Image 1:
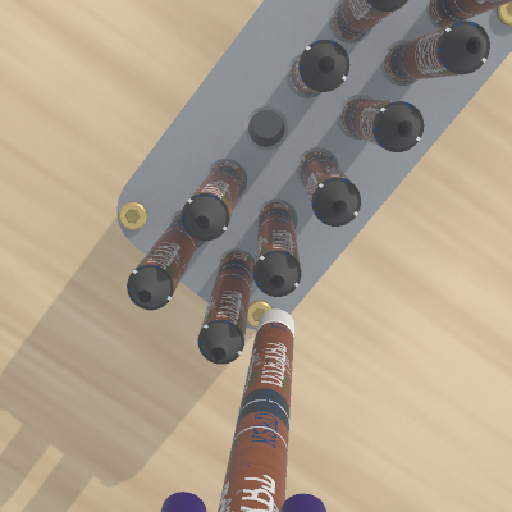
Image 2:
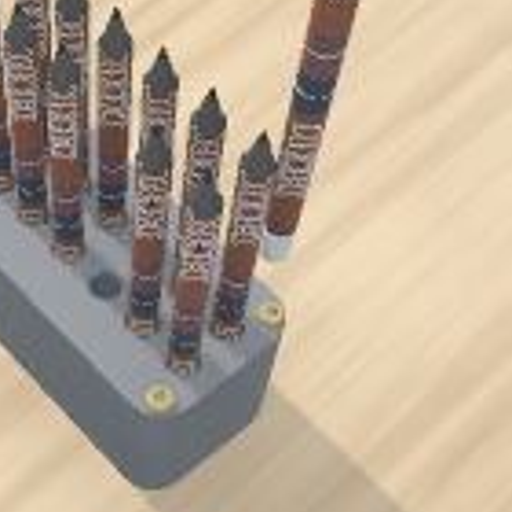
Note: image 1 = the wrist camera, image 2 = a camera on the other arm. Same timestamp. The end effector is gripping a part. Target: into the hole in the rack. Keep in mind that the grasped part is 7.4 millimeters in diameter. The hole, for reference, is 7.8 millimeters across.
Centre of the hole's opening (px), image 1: (266, 128)
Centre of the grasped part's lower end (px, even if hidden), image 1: (276, 325)
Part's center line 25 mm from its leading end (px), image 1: (271, 362)
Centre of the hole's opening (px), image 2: (105, 284)
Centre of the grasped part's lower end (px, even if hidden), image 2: (273, 251)
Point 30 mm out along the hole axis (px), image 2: (106, 207)
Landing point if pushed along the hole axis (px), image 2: (261, 302)
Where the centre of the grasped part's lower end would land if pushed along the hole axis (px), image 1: (276, 301)
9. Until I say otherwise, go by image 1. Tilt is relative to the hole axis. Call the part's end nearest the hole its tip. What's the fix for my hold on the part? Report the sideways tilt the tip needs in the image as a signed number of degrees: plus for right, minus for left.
-2°
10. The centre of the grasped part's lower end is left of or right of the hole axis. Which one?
Right
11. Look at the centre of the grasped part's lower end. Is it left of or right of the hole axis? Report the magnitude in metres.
Right, 0.0028 m
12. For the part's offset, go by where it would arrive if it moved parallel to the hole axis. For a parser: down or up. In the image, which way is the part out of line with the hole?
down
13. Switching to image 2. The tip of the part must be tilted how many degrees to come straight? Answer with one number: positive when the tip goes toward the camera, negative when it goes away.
+2°
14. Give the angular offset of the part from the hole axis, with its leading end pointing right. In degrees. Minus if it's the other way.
0
